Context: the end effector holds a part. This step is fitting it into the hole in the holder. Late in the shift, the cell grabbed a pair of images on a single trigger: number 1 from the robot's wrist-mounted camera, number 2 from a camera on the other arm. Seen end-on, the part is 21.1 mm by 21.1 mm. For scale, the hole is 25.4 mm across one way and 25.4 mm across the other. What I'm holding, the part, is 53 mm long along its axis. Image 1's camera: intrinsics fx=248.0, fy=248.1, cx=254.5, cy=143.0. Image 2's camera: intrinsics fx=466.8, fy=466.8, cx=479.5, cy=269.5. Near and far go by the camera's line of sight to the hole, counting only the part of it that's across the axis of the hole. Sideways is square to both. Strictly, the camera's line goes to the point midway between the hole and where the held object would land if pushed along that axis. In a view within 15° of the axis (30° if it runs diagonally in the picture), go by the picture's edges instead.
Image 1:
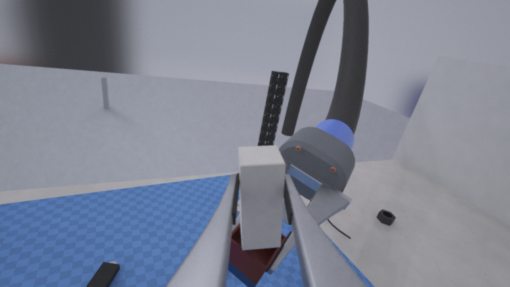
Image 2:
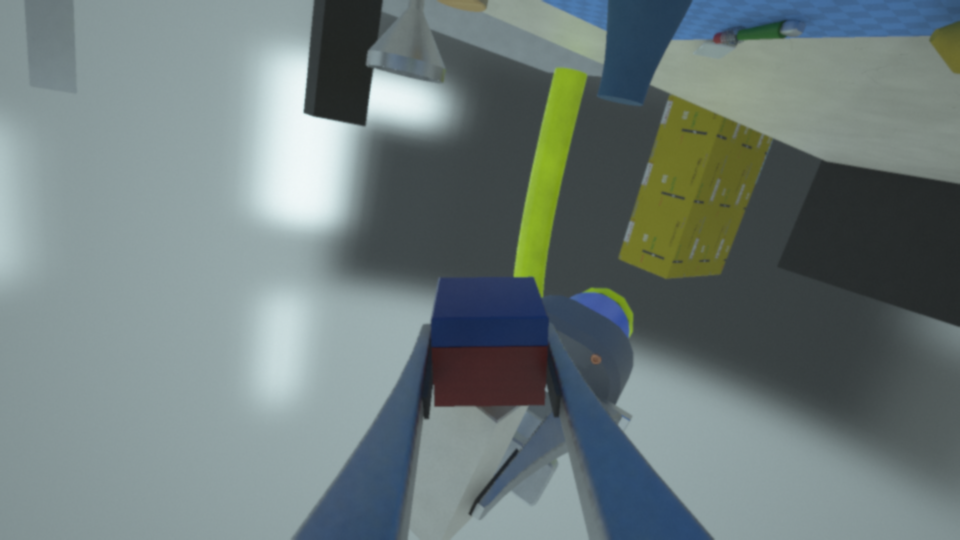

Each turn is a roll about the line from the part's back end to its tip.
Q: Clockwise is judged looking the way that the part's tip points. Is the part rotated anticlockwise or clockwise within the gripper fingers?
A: anticlockwise

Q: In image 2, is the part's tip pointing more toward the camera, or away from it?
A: toward
